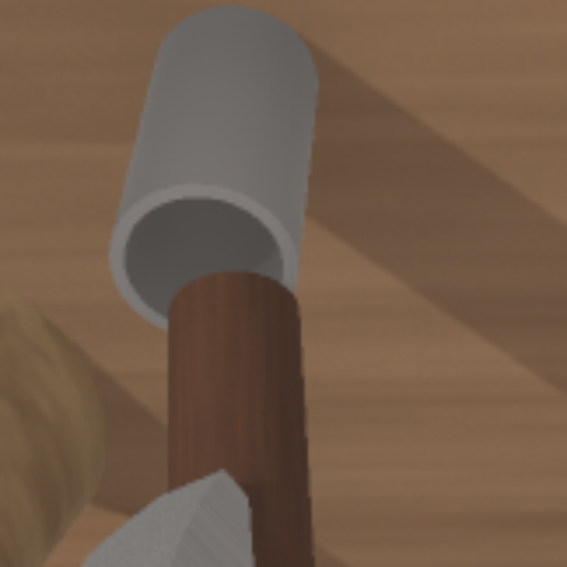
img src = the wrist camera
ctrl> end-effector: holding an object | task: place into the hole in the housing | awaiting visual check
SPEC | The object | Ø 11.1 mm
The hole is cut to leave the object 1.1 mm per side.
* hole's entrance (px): (204, 265)
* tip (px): (234, 314)
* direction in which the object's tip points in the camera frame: [-0.08, -0.83, 0.56]
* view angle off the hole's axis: 36°
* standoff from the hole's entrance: 1.5 mm
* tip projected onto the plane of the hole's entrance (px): (235, 304)

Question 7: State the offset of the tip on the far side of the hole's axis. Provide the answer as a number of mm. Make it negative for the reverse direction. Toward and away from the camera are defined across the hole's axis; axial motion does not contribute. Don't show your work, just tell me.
3.4

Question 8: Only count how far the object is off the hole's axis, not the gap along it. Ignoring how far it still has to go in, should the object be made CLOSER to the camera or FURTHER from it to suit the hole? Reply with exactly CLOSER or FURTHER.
CLOSER

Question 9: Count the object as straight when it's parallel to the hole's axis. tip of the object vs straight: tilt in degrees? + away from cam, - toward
-12°

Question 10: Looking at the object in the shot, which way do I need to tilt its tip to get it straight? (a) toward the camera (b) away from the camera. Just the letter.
b

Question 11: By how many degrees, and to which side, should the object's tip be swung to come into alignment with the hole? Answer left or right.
8 degrees, right

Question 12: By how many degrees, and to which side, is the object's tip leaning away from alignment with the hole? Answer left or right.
8 degrees, left
